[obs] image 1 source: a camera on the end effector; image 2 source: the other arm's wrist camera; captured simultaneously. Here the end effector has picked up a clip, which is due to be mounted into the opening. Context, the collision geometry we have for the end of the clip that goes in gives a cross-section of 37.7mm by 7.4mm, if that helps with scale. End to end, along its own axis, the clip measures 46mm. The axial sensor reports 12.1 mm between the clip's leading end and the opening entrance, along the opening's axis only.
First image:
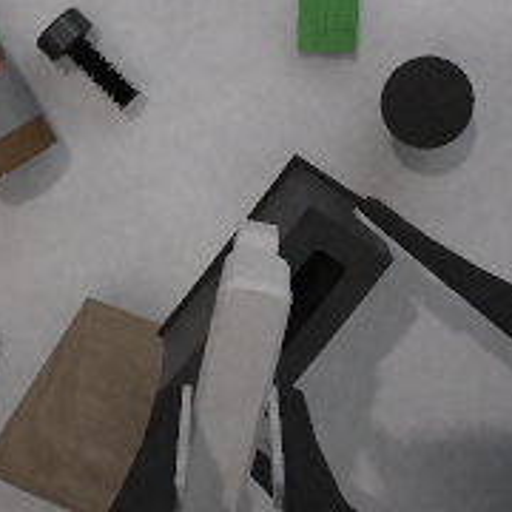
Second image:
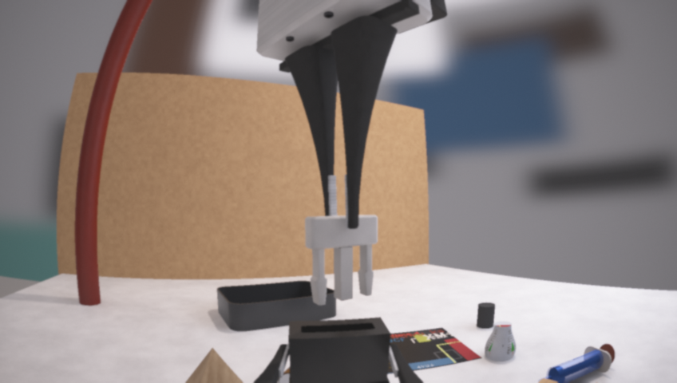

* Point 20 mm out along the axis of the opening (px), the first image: (281, 373)
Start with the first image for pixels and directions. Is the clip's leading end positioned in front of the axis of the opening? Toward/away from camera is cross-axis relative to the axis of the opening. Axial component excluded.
Yes
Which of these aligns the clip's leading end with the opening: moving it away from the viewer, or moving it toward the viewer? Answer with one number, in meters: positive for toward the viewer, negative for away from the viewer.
-0.0115
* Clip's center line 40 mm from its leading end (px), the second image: (342, 227)
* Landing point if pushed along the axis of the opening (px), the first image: (238, 282)
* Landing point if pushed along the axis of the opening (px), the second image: (343, 318)
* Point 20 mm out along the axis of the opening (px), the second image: (338, 293)
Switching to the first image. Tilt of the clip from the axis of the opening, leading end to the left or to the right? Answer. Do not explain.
Right
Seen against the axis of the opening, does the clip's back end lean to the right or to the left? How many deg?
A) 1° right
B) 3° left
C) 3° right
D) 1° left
B
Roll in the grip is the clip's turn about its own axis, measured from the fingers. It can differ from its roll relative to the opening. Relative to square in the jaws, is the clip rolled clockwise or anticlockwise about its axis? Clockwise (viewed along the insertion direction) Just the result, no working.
Clockwise
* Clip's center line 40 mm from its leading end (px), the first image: (231, 393)
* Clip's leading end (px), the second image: (343, 298)
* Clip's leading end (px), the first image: (240, 305)
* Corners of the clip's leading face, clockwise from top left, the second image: (312, 301), (364, 292), (372, 295), (319, 305)
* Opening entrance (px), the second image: (337, 328)
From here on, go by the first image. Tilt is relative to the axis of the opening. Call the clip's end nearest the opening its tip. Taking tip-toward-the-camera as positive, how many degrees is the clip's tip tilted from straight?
-3 degrees
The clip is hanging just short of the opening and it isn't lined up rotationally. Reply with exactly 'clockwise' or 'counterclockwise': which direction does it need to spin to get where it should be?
clockwise
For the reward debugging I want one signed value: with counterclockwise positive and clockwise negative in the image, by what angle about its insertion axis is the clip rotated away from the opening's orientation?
24°
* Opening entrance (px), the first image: (275, 330)
